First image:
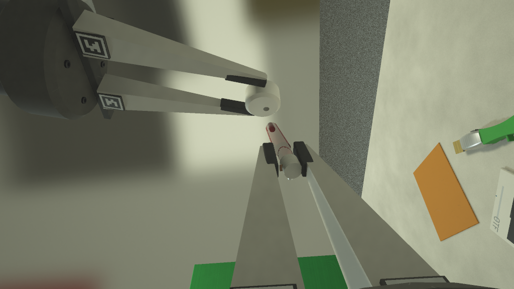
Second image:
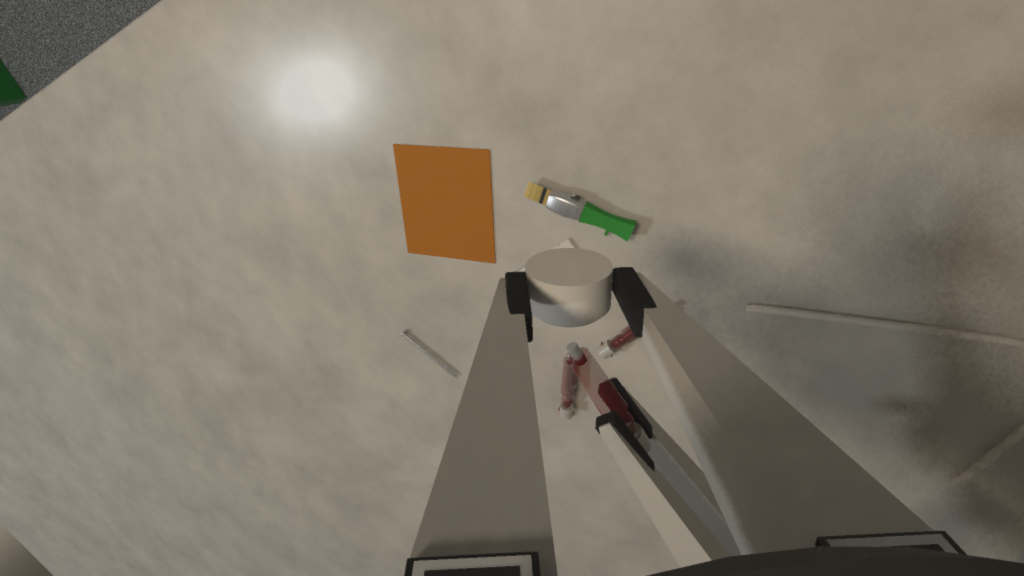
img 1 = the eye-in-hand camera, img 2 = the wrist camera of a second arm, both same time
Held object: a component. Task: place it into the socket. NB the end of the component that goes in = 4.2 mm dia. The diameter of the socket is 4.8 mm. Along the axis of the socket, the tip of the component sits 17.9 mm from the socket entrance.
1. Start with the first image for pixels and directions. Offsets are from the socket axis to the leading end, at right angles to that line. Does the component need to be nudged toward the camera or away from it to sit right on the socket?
Away from it
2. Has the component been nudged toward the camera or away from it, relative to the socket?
Toward it
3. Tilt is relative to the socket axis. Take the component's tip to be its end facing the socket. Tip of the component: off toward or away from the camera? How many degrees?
Away, 26°
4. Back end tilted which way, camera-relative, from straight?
Toward the camera.
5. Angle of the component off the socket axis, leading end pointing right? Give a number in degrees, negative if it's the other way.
-10
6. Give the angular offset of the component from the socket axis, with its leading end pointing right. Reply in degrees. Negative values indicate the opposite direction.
-10
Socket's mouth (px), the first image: (266, 109)
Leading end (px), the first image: (270, 124)
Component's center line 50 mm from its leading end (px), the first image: (288, 160)
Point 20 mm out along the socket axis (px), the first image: (267, 129)
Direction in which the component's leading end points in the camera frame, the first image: [-0.17, -0.48, 0.86]
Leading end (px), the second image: (571, 345)
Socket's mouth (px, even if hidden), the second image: (562, 304)
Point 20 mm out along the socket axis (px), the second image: (562, 352)
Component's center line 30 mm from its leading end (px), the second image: (607, 399)
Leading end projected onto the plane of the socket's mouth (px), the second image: (572, 302)
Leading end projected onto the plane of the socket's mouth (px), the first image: (268, 106)
